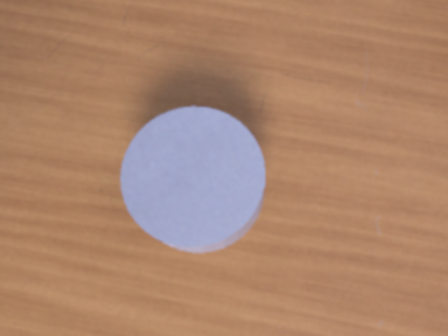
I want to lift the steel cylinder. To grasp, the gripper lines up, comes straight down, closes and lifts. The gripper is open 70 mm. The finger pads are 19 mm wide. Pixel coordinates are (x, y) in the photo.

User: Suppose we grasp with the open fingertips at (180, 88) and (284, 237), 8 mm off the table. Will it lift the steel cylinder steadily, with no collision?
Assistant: Yes.
